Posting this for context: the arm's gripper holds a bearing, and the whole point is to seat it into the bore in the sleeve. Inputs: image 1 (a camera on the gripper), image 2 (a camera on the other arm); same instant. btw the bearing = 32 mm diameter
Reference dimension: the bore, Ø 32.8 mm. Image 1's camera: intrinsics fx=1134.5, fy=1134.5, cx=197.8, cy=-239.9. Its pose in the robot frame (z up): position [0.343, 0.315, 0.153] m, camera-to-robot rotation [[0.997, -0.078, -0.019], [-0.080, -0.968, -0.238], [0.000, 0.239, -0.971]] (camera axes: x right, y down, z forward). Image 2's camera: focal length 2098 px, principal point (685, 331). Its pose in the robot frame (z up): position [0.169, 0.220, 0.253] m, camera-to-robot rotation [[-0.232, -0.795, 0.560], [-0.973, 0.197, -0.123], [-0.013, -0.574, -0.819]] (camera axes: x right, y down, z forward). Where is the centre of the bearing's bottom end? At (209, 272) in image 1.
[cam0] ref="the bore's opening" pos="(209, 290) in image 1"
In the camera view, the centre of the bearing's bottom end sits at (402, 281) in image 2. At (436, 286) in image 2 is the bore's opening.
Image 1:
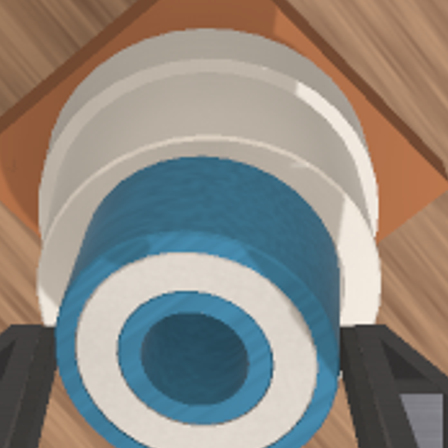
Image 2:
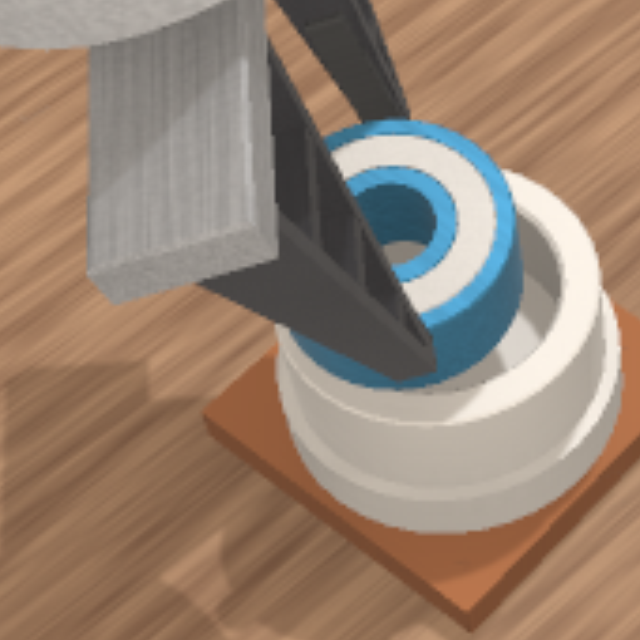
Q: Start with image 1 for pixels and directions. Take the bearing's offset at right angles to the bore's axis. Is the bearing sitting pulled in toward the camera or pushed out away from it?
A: Pulled in toward the camera, 4.3 mm.

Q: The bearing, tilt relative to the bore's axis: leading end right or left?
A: Right

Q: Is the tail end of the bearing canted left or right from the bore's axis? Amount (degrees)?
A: Left, 7°

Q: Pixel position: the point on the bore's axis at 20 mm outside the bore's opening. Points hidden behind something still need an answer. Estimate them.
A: (211, 418)

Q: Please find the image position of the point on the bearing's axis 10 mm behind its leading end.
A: (199, 330)

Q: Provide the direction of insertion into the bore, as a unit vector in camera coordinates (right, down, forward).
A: [0.00, -0.24, 0.97]

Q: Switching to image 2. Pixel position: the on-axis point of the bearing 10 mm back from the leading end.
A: (392, 242)

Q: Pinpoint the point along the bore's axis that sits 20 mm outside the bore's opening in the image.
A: (419, 191)

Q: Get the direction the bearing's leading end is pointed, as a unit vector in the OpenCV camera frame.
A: [0.00, 0.47, 0.88]

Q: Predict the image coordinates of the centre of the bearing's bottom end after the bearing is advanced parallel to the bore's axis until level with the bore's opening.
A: (404, 290)

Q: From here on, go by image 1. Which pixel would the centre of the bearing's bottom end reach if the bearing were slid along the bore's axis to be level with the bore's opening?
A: (209, 260)

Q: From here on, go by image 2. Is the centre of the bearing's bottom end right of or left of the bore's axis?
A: Left

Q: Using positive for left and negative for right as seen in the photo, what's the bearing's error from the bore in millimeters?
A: +4.3 mm
